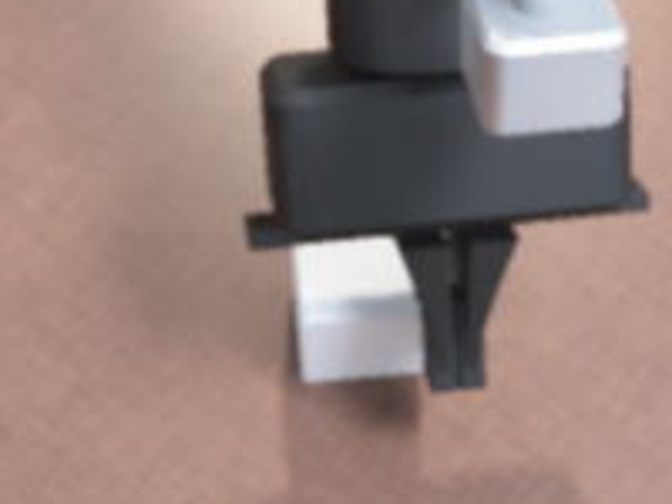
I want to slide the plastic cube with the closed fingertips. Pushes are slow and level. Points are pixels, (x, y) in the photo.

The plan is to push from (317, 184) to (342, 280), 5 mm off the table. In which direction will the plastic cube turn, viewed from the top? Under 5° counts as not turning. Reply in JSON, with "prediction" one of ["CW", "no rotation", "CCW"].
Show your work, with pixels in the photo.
In the photo, it goes mostly down.
The center of mass is at (357, 296). Projected to the push's height, it's at (356, 317).
The push's line passes through the center of mass.
Pushing down, through the center of mass, slides it with almost no turn.
Answer: {"prediction": "no rotation"}
